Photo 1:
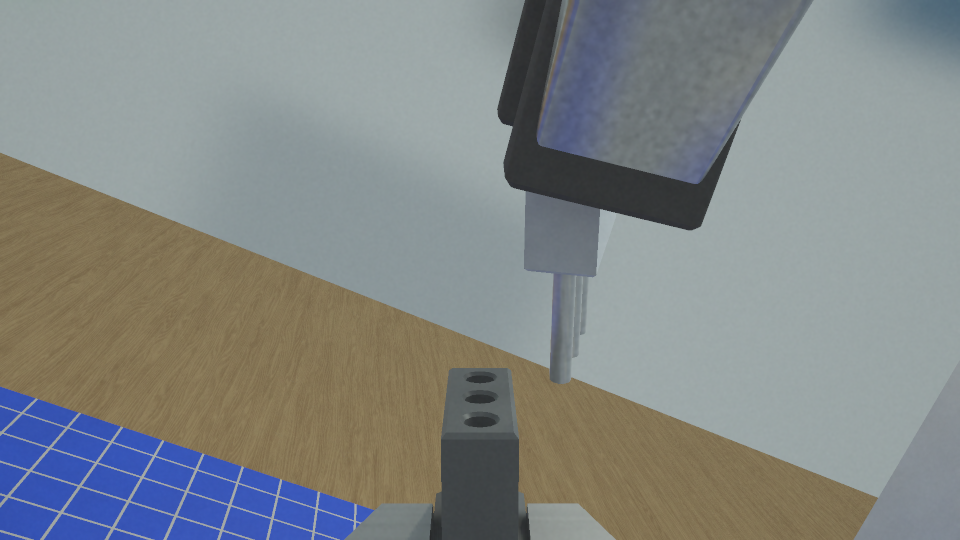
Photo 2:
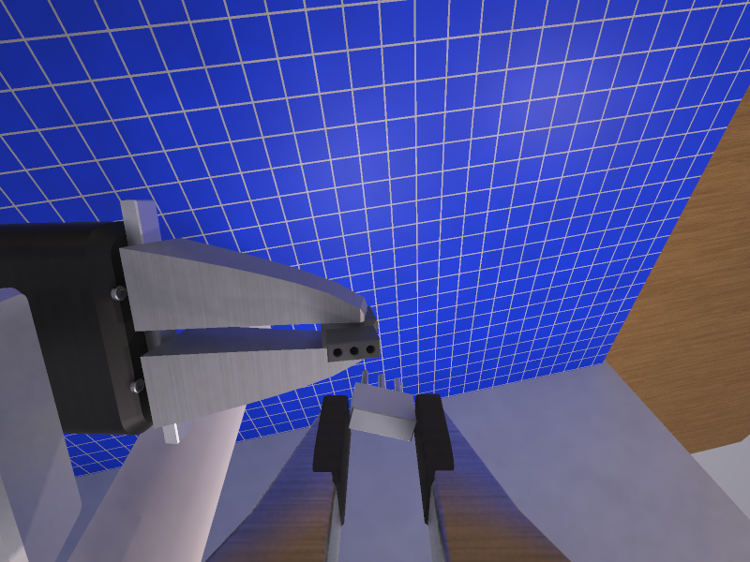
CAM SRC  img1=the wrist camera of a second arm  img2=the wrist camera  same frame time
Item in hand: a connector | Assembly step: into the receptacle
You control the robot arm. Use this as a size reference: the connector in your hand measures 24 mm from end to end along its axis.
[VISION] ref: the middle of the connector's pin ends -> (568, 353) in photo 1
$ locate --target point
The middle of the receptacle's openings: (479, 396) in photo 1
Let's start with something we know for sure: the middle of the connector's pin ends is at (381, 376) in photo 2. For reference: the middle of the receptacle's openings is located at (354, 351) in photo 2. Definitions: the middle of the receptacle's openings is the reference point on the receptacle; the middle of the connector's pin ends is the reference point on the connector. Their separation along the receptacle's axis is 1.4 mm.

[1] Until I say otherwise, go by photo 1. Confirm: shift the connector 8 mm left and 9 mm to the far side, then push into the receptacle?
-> Not yet. That move goes the wrong way. Tilt the connector's tail end 10° to the far side, pivoting on its tip. Turn it 15° counterclockwise, as seen from its tail end. Move the connector 8 mm left and 9 mm to the near side. Then slide it straight in.
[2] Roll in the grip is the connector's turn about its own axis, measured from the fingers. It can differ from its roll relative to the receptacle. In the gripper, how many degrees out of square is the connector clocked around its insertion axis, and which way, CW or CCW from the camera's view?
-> 15° CW
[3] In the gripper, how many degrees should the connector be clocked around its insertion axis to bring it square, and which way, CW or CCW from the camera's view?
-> 15° CCW
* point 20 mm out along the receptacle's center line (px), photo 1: (479, 169)
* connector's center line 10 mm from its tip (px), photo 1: (573, 258)
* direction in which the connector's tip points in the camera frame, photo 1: [0.00, 0.93, 0.37]
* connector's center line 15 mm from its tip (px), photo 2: (381, 404)
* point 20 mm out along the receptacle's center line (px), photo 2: (362, 384)
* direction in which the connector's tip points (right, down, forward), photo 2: [0.01, -0.23, 0.97]
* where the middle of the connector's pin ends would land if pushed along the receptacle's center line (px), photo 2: (380, 374)
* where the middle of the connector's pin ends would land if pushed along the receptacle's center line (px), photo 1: (568, 366)
